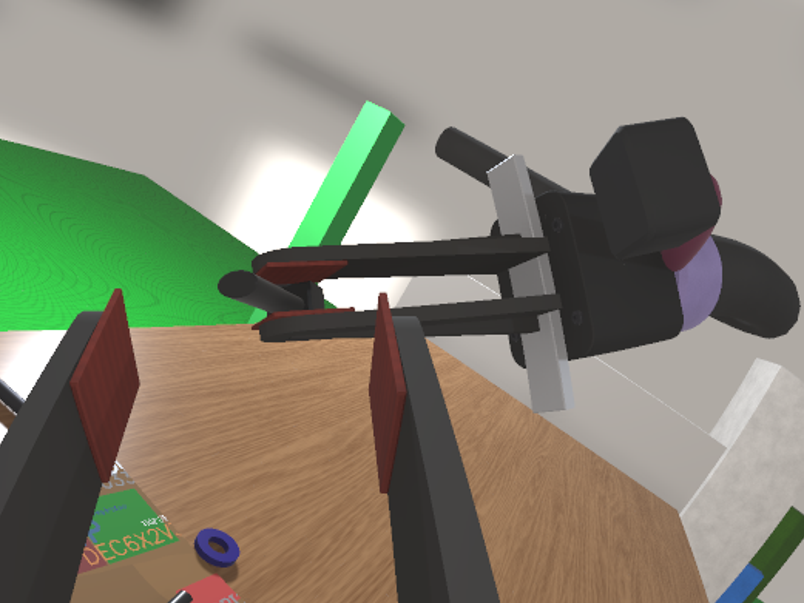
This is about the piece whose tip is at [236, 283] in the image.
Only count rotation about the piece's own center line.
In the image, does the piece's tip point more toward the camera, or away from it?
toward
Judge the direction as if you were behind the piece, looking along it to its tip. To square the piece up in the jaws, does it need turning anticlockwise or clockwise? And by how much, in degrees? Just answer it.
4° clockwise
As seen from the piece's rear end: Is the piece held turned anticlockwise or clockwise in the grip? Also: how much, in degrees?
4° anticlockwise
